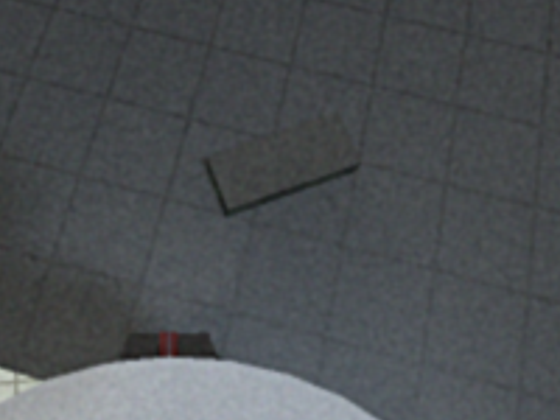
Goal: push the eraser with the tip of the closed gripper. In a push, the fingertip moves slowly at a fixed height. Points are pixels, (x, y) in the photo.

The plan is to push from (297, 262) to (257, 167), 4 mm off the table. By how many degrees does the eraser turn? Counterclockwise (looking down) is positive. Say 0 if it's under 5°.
-27
